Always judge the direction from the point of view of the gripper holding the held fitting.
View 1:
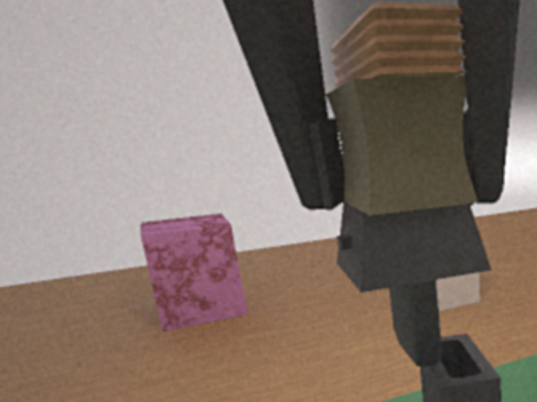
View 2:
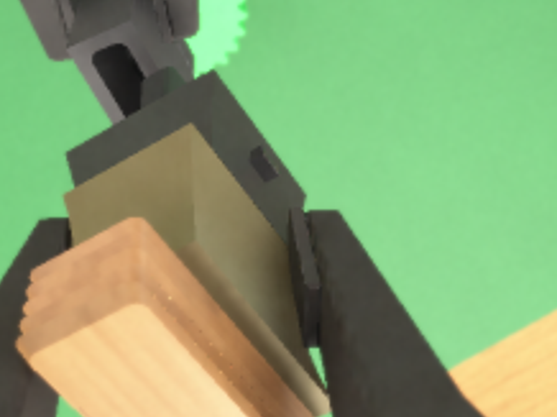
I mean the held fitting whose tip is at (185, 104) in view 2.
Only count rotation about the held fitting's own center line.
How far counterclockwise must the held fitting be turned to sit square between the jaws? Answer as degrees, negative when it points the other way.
-31.4
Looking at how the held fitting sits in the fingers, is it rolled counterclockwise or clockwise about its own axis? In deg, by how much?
Counterclockwise, 31.4 degrees
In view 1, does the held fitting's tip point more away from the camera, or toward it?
Away
